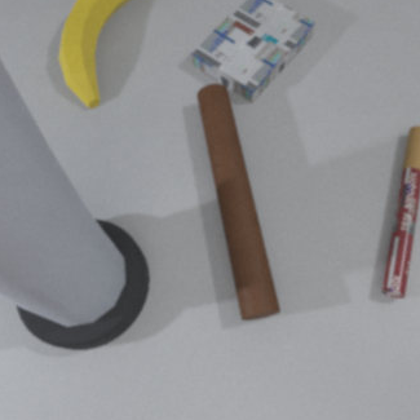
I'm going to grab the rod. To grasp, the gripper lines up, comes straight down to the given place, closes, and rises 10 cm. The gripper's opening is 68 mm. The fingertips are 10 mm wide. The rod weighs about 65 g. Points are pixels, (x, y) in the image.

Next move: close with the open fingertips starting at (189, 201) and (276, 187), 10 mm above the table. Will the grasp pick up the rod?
Yes.
